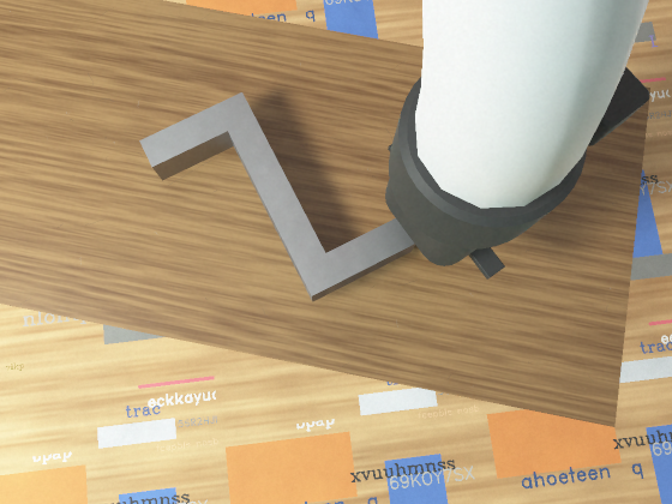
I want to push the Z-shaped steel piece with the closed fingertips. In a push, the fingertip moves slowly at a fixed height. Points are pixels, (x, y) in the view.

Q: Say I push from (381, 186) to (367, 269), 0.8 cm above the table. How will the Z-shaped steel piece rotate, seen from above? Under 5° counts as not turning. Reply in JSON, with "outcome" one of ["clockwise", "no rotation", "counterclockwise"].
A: {"outcome": "clockwise"}
